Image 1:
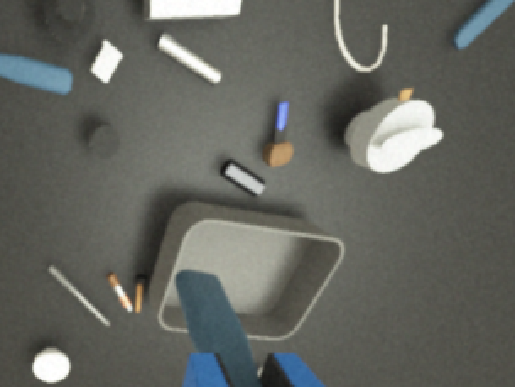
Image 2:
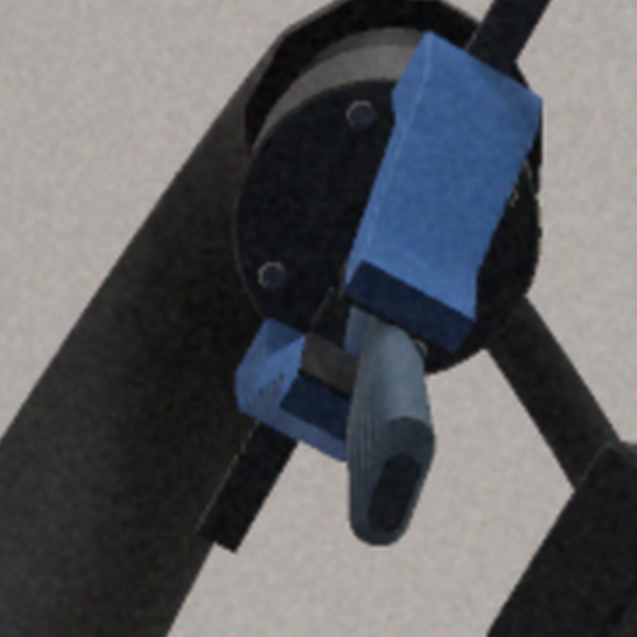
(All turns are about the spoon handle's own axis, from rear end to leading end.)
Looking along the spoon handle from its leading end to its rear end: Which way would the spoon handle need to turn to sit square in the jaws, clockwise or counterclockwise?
clockwise
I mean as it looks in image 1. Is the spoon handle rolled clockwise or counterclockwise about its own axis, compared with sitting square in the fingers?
clockwise
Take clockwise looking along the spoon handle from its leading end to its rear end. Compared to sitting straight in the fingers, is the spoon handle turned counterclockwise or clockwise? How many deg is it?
counterclockwise, 10 deg
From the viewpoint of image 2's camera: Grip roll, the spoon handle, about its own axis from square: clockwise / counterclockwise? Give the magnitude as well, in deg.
counterclockwise, 10 deg
